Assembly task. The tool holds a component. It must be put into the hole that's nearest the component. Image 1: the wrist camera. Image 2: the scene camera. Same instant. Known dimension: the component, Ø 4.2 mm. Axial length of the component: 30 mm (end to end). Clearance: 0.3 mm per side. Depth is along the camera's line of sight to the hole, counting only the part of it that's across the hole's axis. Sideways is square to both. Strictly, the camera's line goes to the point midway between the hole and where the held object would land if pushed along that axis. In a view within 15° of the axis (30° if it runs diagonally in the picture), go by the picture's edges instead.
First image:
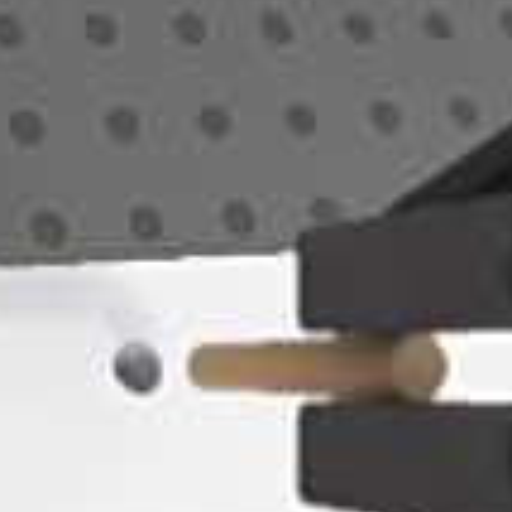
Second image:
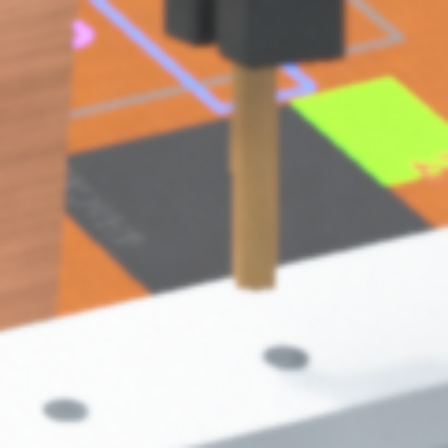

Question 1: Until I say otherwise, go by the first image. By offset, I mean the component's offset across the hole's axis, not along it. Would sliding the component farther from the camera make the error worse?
Yes
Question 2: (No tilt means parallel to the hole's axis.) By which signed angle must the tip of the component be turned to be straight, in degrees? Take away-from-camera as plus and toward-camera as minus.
-12°
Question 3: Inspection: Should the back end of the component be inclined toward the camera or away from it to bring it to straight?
The back end should be inclined 12° away from the camera.
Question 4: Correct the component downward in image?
No
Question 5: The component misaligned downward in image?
Yes
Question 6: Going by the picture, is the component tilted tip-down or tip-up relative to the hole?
tip-up
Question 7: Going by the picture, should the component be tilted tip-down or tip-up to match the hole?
tip-down
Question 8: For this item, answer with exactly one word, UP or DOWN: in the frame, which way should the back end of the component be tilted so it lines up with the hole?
UP
